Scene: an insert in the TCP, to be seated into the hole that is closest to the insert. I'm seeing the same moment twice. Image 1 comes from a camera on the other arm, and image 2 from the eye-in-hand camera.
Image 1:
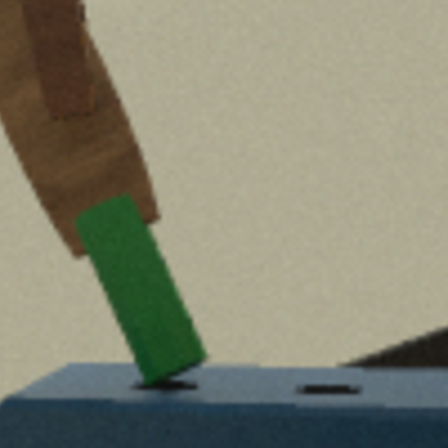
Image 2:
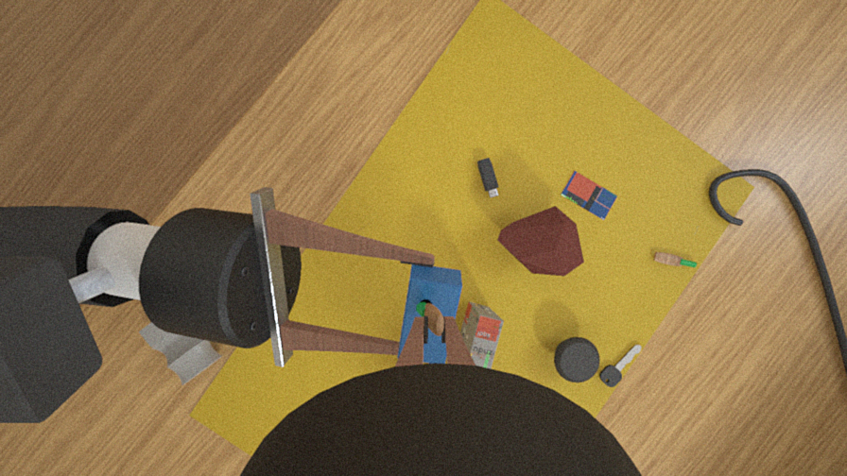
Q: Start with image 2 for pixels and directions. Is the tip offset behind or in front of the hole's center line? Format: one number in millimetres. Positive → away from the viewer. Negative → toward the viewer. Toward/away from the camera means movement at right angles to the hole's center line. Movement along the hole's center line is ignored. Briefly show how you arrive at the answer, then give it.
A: Image 2: tip at (421, 308), hole at (425, 304)
Image 1: tip at (178, 372), hole at (165, 386)
Let g be the gap along the axis, d the offset away from image 2's camera, and s the offset to the right in image 2
s ≈ -1.8 mm
In image 2 it looks 1.8 mm out along the axis: 0.56 g + 0.83 d + 0.01 s = 1.8
In image 1 it looks 1.2 mm out along the axis: 0.99 g - 0.01 d + 0.14 s = 1.2
Solving: g = 1.5 mm, d = 1.2 mm
=> 1.2
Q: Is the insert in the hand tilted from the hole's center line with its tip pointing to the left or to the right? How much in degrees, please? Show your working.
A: Tip at (421, 308)
30 mm back along its center line: (434, 320)
If it were straight, that would be at (419, 349)
The difference has a component of 13.7 px to the right
At about 2.42 px/mm, that's 13.7 / 2.42 = 5.7 mm
Its back end leans asin(5.7 / 30) = 11° that way, so its tip points to the left
=> left, 11 deg
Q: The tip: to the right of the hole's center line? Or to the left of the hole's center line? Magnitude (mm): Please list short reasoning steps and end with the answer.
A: Tip at (421, 308), hole at (425, 304)
Gap along the axis ≈ 1.5 mm
Pushed straight in, it lands at (421, 306)
Its miss has a component of 3.7 px to the left
Scale that way ≈ 2.05 px/mm
Offset = 3.7 / 2.05 = 1.8 mm
=> left, 1.8 mm
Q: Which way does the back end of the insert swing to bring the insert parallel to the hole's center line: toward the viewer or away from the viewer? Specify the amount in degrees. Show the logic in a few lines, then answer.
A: Tip at (421, 308)
30 mm back along its center line: (434, 320)
If it were straight, that would be at (419, 349)
The difference has a component of 25.0 px toward the viewer
At about 1.95 px/mm, that's 25.0 / 1.95 = 12.8 mm
Its back end leans asin(12.8 / 30) = 25° that way, so its tip points away from the viewer
=> away, 25 deg
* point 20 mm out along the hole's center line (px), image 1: (165, 158)
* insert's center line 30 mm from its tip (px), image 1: (41, 69)
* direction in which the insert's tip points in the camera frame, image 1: [0.41, 0.89, -0.20]
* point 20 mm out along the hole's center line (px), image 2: (424, 330)
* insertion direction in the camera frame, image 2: [0.03, -0.42, 0.91]
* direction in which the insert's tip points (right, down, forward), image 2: [-0.18, 0.01, 0.98]
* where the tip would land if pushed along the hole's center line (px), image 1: (178, 389)
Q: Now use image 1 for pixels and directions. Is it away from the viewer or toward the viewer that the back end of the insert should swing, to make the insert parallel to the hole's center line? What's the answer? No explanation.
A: toward
